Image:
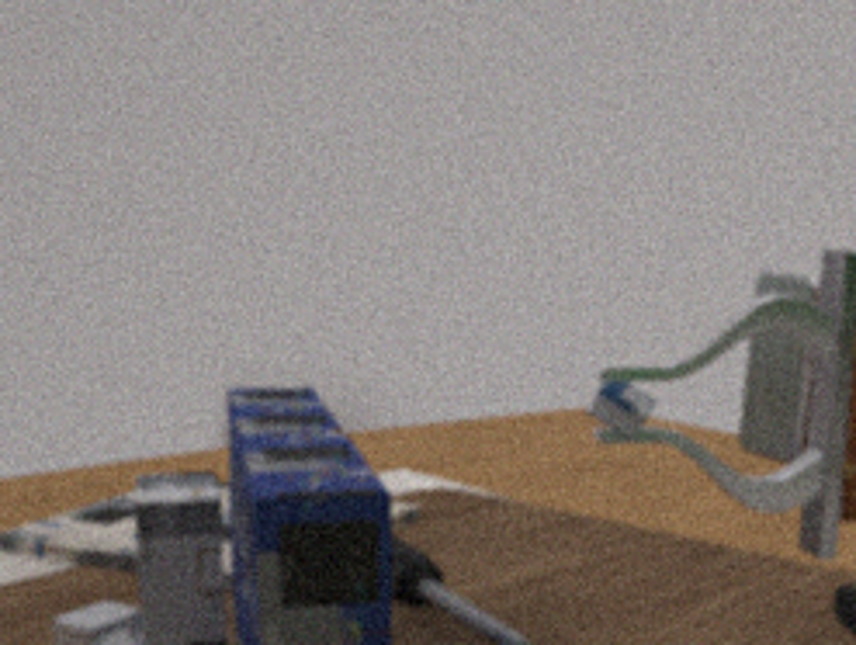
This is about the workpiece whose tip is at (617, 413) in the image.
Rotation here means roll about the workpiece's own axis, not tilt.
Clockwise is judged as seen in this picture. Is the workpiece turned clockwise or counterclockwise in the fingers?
Clockwise
